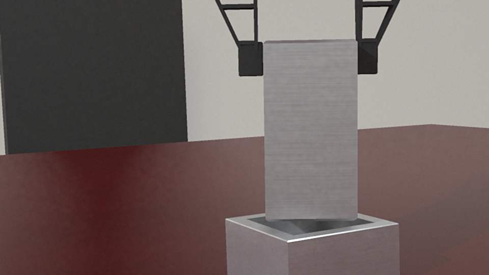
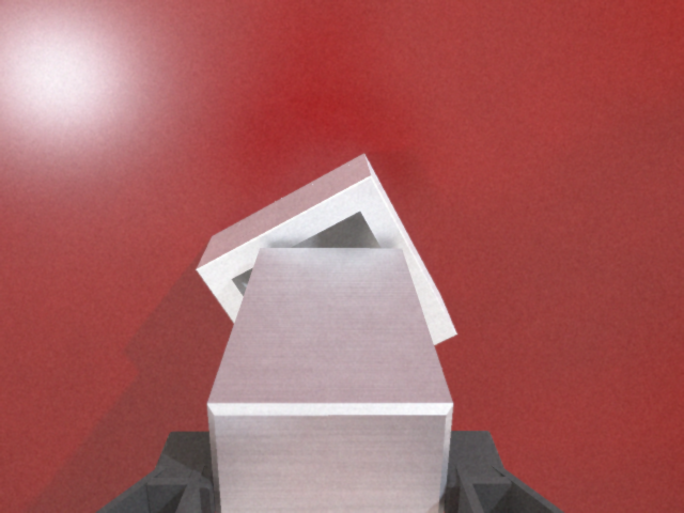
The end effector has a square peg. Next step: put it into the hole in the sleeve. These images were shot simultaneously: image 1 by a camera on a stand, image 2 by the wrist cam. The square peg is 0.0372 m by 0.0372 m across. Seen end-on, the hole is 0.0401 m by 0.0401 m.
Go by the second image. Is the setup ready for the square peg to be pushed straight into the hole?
No. Twist the square peg 29° anticlockwise, as seen from its tail end. Then slide it straight in.
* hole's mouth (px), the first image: (308, 220)
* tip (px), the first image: (308, 211)
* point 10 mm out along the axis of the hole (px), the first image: (308, 197)
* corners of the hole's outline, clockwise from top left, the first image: (246, 219), (321, 208), (375, 222), (293, 235)
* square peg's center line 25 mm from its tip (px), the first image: (308, 154)
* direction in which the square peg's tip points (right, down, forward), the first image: [0.02, 0.99, 0.12]
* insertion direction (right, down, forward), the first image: [0.04, 1.00, 0.08]
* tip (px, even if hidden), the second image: (330, 310)
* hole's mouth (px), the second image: (330, 303)
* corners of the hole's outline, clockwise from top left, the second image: (231, 279), (360, 210), (425, 327), (304, 386)
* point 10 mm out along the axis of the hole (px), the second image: (331, 320)
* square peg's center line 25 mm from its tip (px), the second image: (330, 356)
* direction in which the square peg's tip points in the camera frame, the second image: [-0.02, -0.35, 0.94]
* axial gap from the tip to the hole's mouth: 4.0 mm
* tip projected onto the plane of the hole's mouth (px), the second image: (330, 303)
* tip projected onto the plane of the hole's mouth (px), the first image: (308, 220)
